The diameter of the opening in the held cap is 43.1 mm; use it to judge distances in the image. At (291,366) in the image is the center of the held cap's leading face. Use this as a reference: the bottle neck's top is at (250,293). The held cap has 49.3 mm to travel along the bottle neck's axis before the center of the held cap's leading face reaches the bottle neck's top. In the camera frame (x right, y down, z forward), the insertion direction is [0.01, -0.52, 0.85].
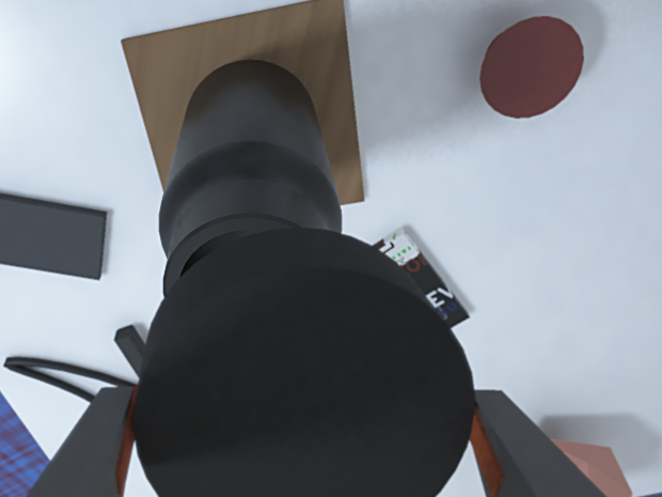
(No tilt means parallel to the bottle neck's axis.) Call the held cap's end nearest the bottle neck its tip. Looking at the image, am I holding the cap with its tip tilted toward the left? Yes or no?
Yes
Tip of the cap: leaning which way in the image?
Left
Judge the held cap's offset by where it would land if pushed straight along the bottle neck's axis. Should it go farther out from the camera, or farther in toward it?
Farther out from the camera, 19.0 mm.
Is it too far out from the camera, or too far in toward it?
Too far in toward the camera, 19.0 mm.
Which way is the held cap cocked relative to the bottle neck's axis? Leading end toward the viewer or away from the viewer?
Away
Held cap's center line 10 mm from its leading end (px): (299,402)
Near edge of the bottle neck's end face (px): (246,218)
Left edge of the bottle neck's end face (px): (166,296)
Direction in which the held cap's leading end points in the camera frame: [-0.05, -0.37, 0.93]
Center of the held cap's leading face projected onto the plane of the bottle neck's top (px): (279,220)
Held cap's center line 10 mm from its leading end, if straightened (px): (295,412)
